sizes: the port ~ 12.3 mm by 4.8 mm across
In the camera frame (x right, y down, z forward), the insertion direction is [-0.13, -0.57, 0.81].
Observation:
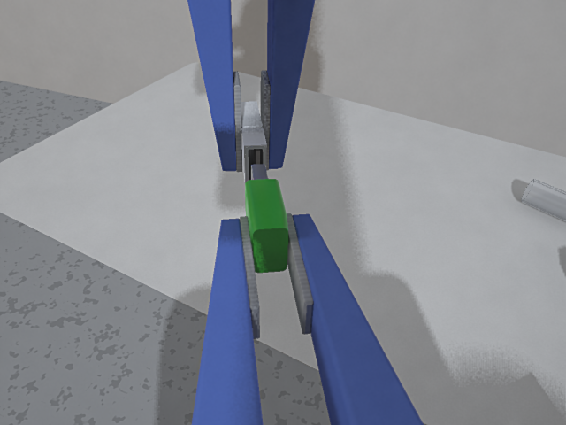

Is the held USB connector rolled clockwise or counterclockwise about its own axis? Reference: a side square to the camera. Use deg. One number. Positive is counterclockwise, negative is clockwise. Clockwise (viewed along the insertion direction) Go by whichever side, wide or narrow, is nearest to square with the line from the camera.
-8
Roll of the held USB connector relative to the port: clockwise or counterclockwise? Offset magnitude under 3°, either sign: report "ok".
ok
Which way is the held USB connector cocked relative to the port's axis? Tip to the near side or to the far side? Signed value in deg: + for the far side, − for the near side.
0
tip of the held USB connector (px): (258, 180)
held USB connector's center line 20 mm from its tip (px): (264, 216)
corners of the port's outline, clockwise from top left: (248, 149), (262, 148), (263, 180), (248, 181)
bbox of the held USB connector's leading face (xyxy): [250, 163, 265, 196]
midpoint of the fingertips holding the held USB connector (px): (265, 229)
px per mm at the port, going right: 3.0
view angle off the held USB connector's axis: 32°
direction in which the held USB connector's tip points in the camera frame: [-0.13, -0.57, 0.81]
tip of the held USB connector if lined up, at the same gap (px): (258, 180)
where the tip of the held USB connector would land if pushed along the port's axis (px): (255, 165)
